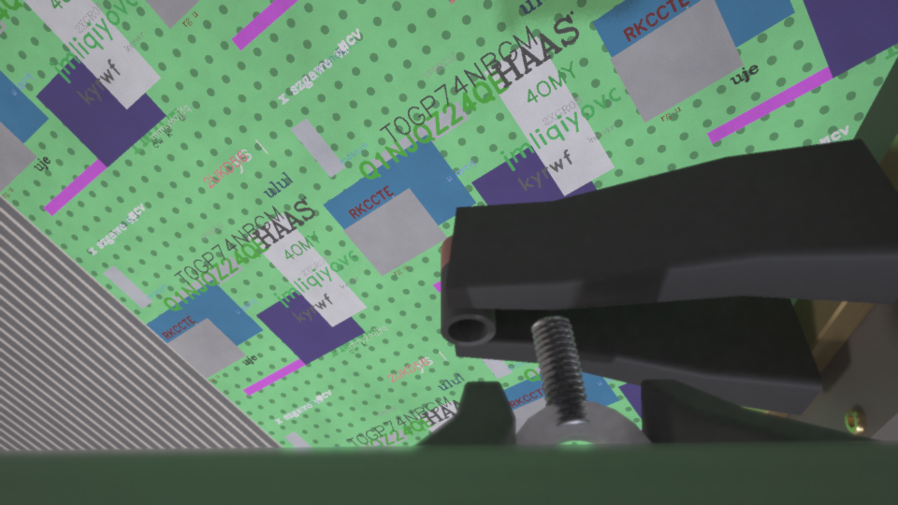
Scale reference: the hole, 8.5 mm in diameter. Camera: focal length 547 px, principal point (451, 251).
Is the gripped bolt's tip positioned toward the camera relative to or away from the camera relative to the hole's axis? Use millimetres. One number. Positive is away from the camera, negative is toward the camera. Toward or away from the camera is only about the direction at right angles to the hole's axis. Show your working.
Tip at (550, 324), hole at (468, 330)
Gap along the axis ≈ 1.5 mm
Pushed straight in, it lands at (549, 318)
Its miss has a component of 5.5 px toward the camera
Scale that way ≈ 2.82 px/mm
Offset = 5.5 / 2.82 = 2.0 mm
So: -2.0
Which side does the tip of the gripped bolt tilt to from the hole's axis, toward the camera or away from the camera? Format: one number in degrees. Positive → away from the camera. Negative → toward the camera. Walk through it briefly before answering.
If it were straight, the gripped bolt would be seen about 56° from end-on
It's seen about 65° from end-on
Its tail end leans 65 - 56 = 9° away from the camera, so its tip points toward the camera
So: -9
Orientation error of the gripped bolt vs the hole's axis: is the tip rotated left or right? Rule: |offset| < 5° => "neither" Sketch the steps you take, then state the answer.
Tip at (550, 324)
20 mm back along its center line: (571, 424)
If it were straight, that would be at (565, 418)
The difference has a component of 6.1 px right
At about 5.69 px/mm, that's 6.1 / 5.69 = 1.1 mm
Its tail end leans asin(1.1 / 20) = 3° that way, so its tip points left
So: neither
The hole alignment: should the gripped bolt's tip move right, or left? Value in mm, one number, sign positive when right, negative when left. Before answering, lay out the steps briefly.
Tip at (550, 324), hole at (468, 330)
Gap along the axis ≈ 1.5 mm
Pushed straight in, it lands at (549, 318)
Its miss has a component of 82.5 px right
Scale that way ≈ 4.89 px/mm
Offset = 82.5 / 4.89 = 16.9 mm
So: -16.9
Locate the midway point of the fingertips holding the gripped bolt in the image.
(572, 444)
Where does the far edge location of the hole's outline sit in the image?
(470, 342)
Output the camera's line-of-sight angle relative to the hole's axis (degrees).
55°
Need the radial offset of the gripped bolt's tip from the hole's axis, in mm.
17.0 mm
